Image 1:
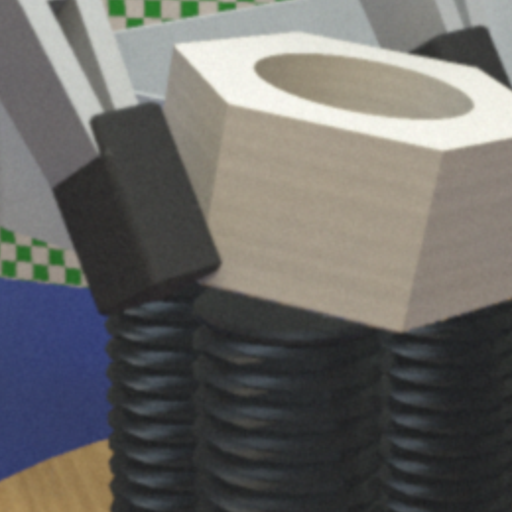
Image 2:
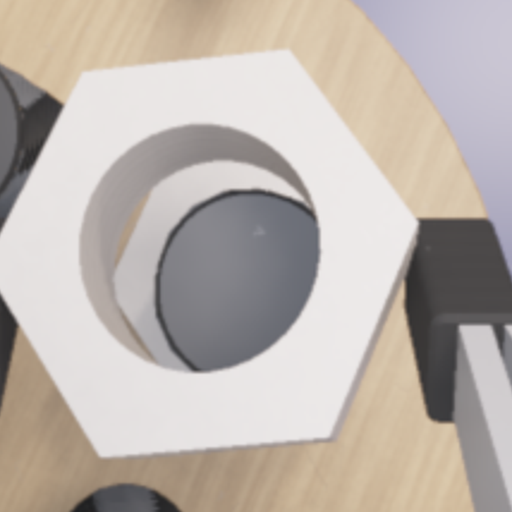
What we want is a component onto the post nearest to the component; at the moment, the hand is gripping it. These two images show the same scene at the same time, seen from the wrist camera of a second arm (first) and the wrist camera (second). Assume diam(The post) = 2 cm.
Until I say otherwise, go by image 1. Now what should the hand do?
Swing the component's back end 9.9° left and 2.8° farther from the camera, pivoting on its leading end. Shift the component 3.4 mm left and 0.7 mm closer to the camera. Then slide it straight on.
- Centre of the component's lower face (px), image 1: [328, 252]
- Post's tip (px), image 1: [292, 299]
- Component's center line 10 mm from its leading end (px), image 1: [348, 155]
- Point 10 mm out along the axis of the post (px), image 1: [293, 201]
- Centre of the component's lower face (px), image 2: [221, 270]
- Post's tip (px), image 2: [251, 289]
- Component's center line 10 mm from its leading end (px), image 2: [208, 255]
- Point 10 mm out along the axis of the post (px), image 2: [251, 293]
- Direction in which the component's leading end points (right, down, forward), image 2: [0.12, 0.38, 0.92]
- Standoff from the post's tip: 4.8 mm
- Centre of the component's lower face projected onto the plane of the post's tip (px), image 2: [222, 268]
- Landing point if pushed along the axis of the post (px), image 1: [327, 298]
